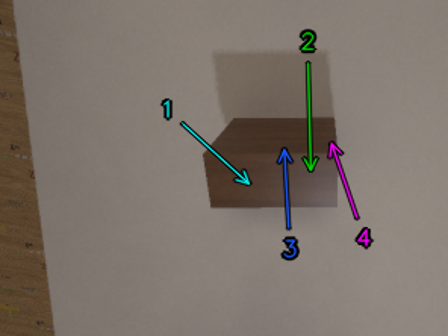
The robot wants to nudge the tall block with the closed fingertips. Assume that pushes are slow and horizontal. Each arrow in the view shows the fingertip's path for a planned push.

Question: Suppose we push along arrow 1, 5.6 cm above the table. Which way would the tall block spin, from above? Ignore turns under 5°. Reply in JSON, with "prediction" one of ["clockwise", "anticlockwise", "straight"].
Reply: {"prediction": "anticlockwise"}
